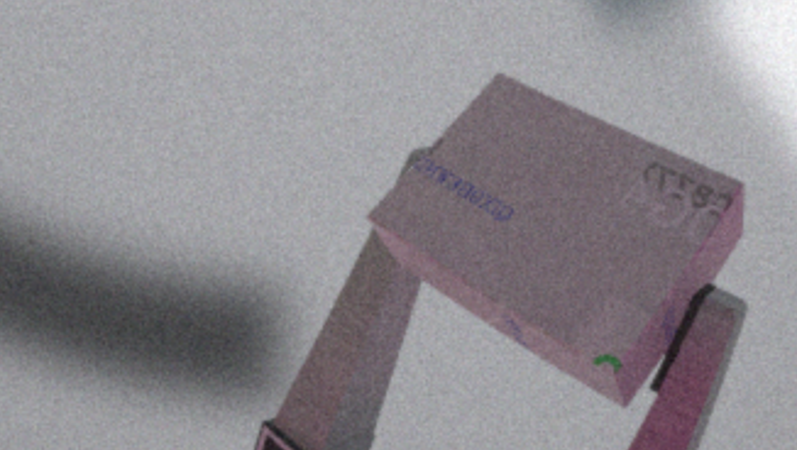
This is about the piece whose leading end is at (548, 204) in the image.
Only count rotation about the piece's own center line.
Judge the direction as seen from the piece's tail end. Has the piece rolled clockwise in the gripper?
no
